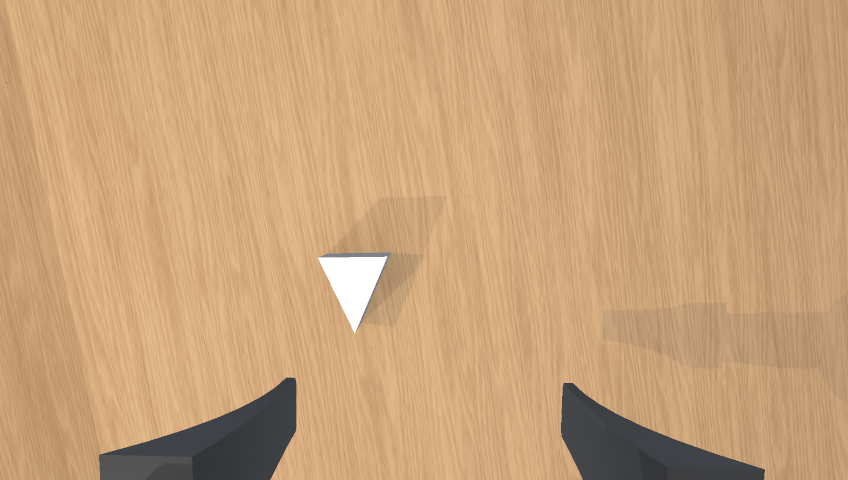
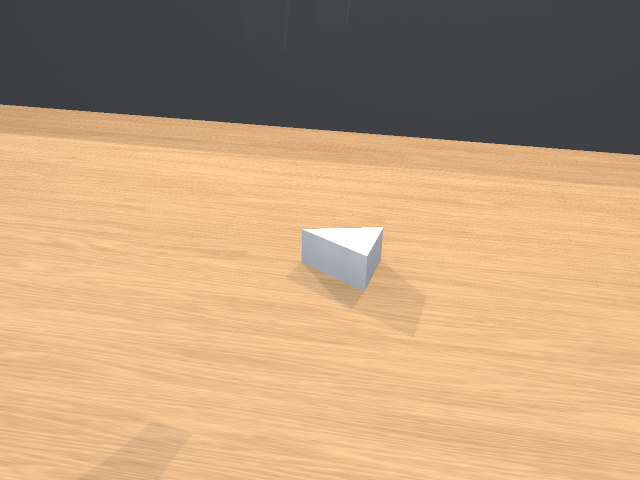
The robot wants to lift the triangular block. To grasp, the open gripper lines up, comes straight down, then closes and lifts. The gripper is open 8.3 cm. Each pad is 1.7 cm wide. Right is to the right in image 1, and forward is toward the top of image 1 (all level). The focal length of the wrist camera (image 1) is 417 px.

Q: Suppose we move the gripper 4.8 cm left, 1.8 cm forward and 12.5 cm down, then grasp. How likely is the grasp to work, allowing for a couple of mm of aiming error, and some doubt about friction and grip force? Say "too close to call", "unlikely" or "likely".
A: too close to call

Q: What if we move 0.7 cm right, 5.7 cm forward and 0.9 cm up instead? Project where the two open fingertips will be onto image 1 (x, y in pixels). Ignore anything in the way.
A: [306, 223] and [602, 226]

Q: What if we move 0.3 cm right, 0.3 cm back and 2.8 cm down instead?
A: [328, 375] and [547, 380]

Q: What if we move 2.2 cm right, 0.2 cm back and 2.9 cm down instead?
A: [379, 372] and [596, 376]

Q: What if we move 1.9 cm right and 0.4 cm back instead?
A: [356, 415] and [622, 421]
